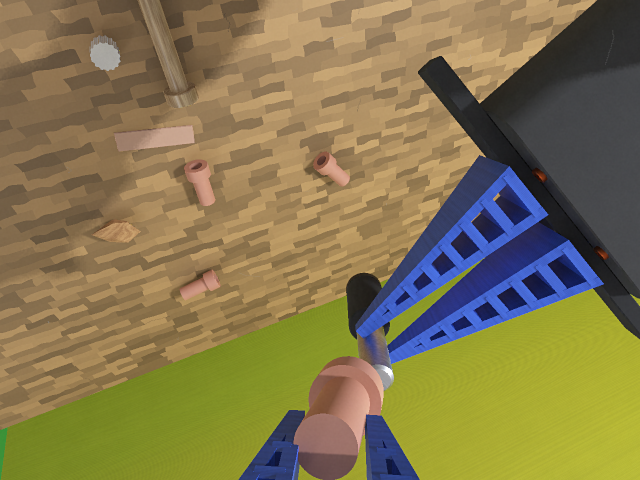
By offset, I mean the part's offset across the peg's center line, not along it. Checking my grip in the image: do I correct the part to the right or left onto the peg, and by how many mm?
Right, 9.4 mm
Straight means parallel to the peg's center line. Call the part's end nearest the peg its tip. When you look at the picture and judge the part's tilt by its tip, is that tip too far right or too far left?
The tip is too far right.
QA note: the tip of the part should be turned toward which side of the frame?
Left
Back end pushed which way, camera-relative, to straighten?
Away from the camera.
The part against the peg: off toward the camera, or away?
toward the camera
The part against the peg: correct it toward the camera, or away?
away
